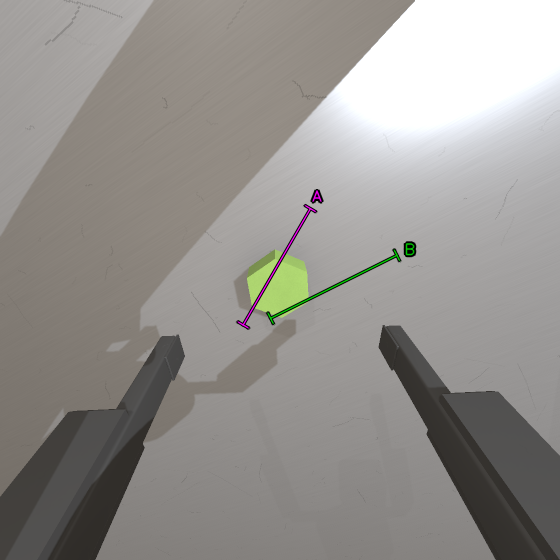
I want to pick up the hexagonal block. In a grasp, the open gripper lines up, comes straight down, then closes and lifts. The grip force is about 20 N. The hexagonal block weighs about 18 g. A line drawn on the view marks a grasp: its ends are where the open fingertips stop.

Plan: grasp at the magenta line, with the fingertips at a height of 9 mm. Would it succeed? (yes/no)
yes
